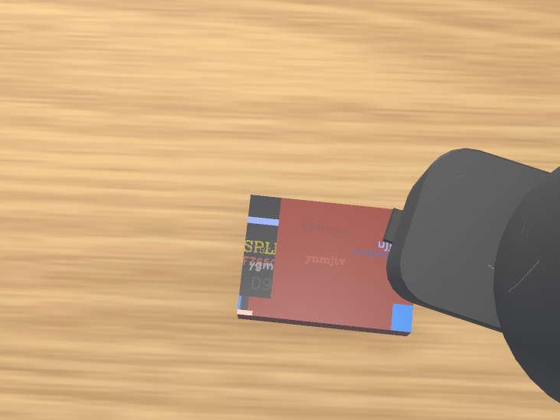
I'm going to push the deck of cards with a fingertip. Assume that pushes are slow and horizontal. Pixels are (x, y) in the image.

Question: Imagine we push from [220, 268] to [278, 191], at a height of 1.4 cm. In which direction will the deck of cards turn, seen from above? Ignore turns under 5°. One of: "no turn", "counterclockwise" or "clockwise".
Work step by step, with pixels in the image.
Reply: In the image, it goes mostly up.
The center of mass is at [328, 265].
The push's line passes left of the center of mass.
Pushing up, left of the center of mass, turns it clockwise.
Answer: clockwise
